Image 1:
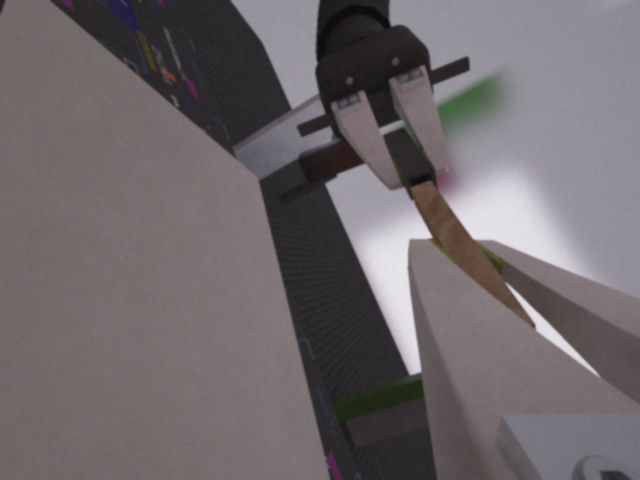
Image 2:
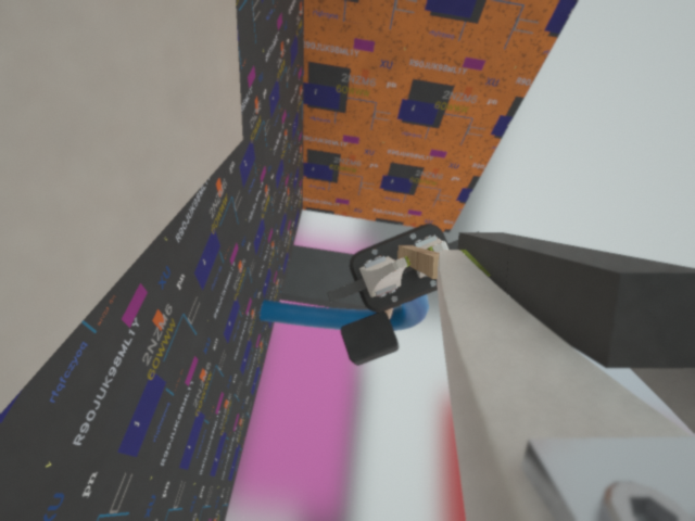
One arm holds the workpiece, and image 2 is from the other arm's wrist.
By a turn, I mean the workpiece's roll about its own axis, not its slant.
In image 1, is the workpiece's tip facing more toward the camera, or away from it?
Away
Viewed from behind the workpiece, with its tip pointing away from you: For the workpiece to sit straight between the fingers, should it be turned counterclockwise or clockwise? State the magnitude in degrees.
Clockwise, 23°
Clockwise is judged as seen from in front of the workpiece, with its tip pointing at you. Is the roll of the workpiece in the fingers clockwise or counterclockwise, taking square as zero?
Clockwise
